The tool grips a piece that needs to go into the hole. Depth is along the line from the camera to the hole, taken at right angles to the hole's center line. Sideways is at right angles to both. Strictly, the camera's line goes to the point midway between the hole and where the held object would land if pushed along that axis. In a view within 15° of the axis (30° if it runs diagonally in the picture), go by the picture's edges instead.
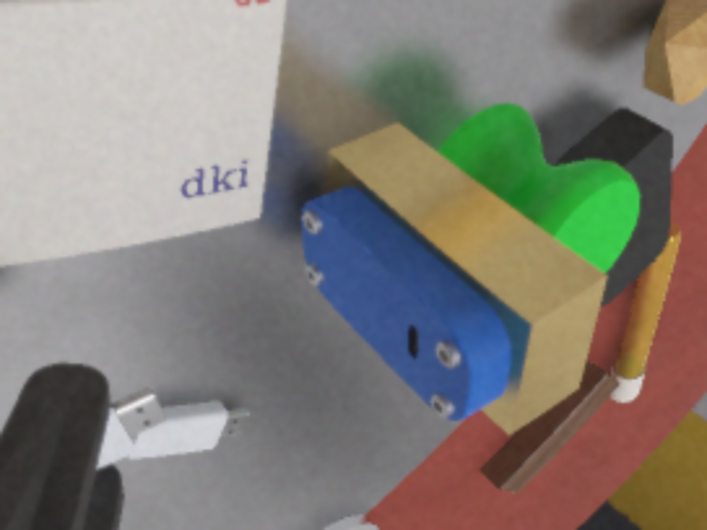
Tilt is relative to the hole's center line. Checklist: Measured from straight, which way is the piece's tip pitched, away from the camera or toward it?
The tip is pitched 7° toward the camera.
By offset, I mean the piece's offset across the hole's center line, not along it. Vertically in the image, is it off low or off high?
High
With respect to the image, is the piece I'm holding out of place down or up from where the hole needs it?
up
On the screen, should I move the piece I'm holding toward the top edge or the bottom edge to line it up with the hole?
bottom
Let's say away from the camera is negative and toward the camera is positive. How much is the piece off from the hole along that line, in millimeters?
-6.0 mm
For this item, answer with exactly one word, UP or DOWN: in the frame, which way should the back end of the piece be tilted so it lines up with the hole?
UP
